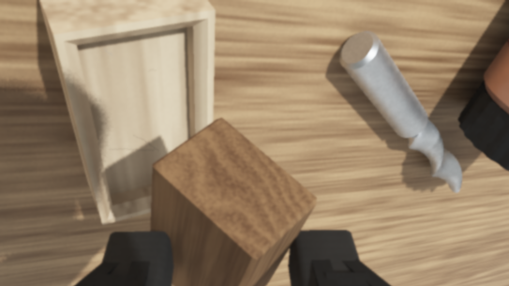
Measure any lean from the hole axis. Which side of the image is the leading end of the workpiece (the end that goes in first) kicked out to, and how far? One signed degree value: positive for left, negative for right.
20°
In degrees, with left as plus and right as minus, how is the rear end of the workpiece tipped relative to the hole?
-20°
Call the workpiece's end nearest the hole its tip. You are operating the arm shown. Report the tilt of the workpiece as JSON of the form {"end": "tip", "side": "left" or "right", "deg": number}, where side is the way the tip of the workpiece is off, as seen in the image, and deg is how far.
{"end": "tip", "side": "left", "deg": 20}
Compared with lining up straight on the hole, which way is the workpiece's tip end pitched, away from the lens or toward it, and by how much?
Toward the lens, 20°
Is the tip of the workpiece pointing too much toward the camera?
Yes
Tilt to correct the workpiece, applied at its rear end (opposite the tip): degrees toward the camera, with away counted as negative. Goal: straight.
20°
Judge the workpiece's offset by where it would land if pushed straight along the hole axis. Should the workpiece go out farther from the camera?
No
